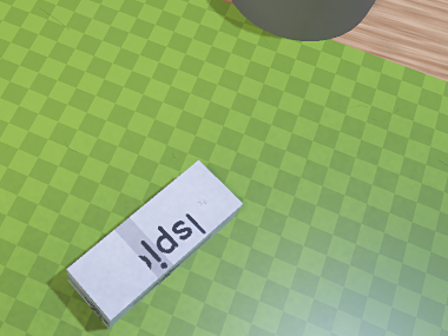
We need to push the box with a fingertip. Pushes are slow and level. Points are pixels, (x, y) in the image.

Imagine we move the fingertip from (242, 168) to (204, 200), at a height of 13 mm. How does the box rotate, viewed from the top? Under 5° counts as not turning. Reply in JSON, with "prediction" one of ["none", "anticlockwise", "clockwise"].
{"prediction": "none"}
